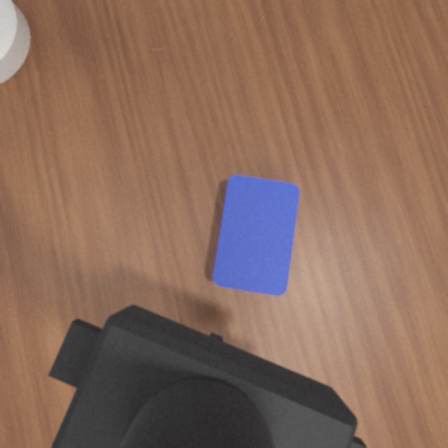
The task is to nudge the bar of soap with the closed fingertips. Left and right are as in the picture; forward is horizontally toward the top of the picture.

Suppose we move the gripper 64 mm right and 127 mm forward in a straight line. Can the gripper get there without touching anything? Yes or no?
No
